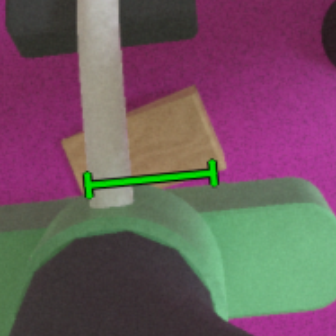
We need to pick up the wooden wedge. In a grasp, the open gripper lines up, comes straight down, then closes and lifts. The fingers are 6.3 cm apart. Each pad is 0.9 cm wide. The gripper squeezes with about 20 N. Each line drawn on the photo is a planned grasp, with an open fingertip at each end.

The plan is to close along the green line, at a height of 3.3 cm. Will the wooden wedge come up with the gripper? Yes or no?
No
